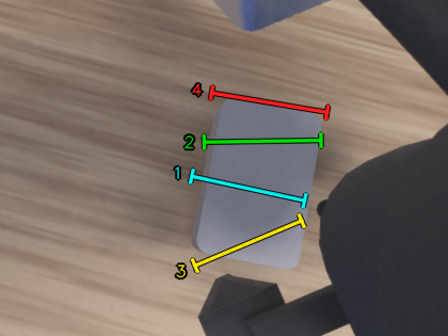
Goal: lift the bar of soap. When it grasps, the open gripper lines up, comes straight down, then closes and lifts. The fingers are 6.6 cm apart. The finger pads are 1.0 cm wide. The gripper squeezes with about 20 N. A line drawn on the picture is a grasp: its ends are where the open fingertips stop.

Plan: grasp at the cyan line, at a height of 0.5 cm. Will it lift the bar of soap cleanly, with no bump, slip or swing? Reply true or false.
true
